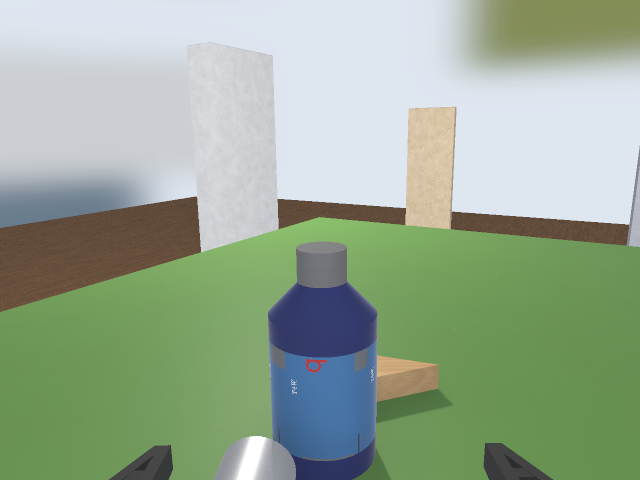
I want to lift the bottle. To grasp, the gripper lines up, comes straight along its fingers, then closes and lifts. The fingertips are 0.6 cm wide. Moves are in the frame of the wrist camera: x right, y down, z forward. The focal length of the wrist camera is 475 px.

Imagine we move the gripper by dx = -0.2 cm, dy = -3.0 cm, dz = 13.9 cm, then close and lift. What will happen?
The fingers miss it, and close on air.
